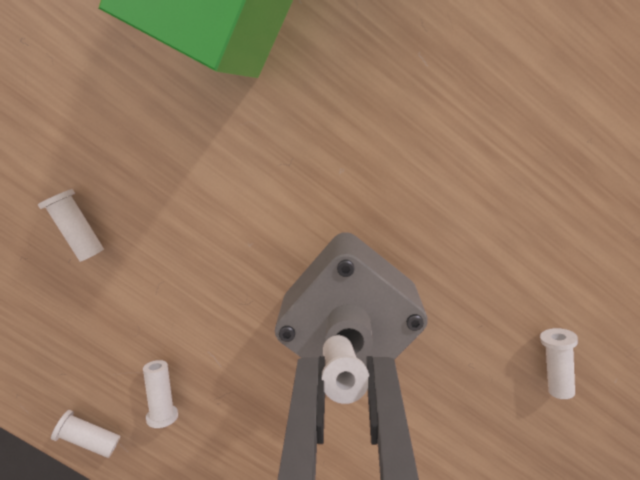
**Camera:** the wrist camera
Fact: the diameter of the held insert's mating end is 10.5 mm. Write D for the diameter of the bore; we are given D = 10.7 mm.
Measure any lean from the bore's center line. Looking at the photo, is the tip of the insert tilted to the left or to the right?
To the left.
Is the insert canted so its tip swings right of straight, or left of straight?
Left
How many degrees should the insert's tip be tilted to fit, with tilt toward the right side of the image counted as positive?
6°
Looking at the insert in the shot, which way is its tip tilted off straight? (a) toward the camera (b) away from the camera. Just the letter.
b
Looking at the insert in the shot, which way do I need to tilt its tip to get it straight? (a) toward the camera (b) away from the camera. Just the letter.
a
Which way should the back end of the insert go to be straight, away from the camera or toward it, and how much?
Away from the camera, 12 degrees.
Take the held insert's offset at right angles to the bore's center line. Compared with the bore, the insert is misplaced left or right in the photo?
Left
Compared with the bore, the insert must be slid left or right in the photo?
Right
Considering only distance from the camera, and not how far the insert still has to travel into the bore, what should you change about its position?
Move it closer to the camera
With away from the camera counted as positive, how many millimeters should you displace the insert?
-2.6 mm
